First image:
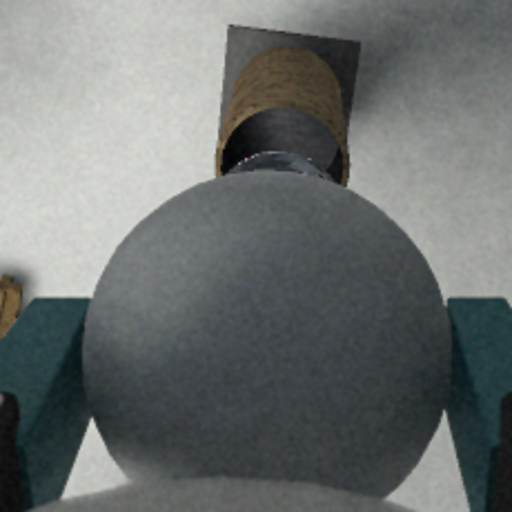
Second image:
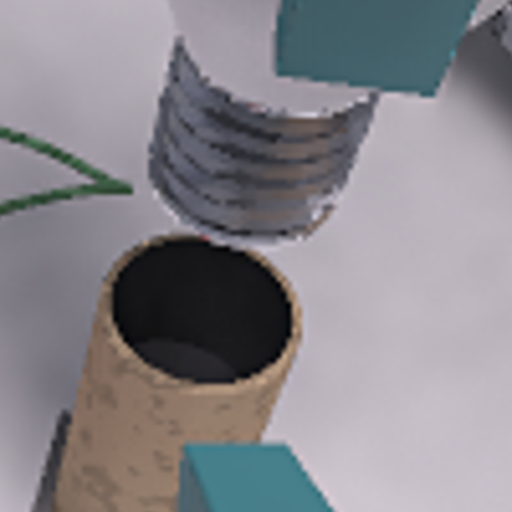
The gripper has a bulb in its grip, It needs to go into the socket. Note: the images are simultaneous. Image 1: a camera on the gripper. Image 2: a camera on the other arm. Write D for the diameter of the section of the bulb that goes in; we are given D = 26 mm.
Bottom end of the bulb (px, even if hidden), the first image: (278, 213)
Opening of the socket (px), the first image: (282, 168)
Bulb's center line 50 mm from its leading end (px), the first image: (270, 332)
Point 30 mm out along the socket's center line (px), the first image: (278, 216)
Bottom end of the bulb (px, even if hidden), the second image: (242, 179)
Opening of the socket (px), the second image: (201, 309)
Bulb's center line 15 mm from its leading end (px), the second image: (267, 98)
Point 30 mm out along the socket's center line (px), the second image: (245, 170)
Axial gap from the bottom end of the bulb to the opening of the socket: 28 mm
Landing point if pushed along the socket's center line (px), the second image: (201, 310)
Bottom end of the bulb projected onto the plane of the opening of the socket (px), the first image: (281, 167)
